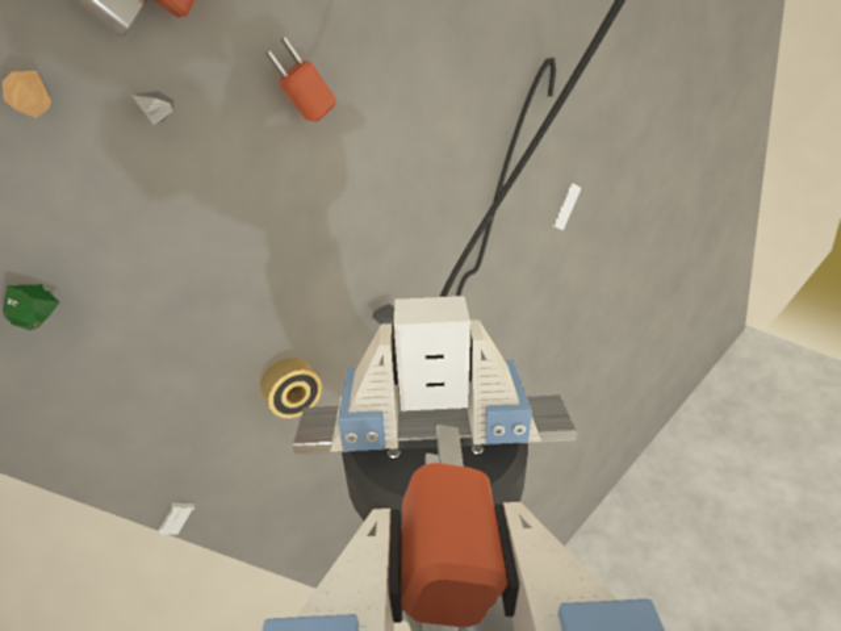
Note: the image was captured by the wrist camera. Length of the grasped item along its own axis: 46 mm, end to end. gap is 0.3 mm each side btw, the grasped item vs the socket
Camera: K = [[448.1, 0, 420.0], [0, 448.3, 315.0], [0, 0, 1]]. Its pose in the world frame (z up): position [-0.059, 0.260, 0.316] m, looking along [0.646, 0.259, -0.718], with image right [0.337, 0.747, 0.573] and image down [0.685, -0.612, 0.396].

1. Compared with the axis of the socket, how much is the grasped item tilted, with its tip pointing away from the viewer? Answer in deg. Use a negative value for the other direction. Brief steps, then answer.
Tip at (441, 441)
30 mm back along its center line: (448, 534)
If it were straight, that would be at (449, 535)
The difference has a component of 1.3 px toward the viewer
At about 2.35 px/mm, that's 1.3 / 2.35 = 0.6 mm
Its tail end leans asin(0.6 / 30) = 1° that way, so its tip points away from the viewer
So: 1
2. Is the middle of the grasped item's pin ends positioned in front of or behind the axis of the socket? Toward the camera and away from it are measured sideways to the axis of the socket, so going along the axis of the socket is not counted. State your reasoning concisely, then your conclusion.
Tip at (441, 441), socket at (435, 371)
Gap along the axis ≈ 30.1 mm
Pushed straight in, it lands at (435, 377)
Its miss has a component of 5.9 px away from the viewer
Scale that way ≈ 2.16 px/mm
Offset = 5.9 / 2.16 = 2.7 mm
So: behind
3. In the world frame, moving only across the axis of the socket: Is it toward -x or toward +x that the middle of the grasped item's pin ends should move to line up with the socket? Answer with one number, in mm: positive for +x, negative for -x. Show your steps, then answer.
Move to the right ≈ 0.1 mm, along [0.26, 0.79, 0.55]
Move away from the viewer ≈ -2.7 mm, along [0.95, -0.31, 0.00]
x: 0.1 × 0.26 + -2.7 × 0.95 = -2.5 mm
So: -2.5
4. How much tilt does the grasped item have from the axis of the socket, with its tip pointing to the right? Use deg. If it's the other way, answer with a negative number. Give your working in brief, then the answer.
Tip at (441, 441)
30 mm back along its center line: (448, 534)
If it were straight, that would be at (449, 535)
The difference has a component of 1.4 px to the left
At about 4.06 px/mm, that's 1.4 / 4.06 = 0.3 mm
Its tail end leans asin(0.3 / 30) = 1° that way, so its tip points to the right
So: 1
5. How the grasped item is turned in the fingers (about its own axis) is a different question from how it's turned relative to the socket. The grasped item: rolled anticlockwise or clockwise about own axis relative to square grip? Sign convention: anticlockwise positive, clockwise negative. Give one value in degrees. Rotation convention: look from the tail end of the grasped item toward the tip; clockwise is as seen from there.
-17
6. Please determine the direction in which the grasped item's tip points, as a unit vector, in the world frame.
[0.19, 0.53, -0.83]
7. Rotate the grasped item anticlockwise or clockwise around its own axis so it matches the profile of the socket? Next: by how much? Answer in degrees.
anticlockwise, 17 degrees
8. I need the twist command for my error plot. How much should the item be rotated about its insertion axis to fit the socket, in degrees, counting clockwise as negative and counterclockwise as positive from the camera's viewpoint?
17°
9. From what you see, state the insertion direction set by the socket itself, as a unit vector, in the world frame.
[0.17, 0.52, -0.84]
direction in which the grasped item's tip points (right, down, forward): [-0.02, -0.52, 0.85]
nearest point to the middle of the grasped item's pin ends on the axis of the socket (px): (440, 435)
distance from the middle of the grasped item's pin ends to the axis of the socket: 2.7 mm
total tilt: 1 degree
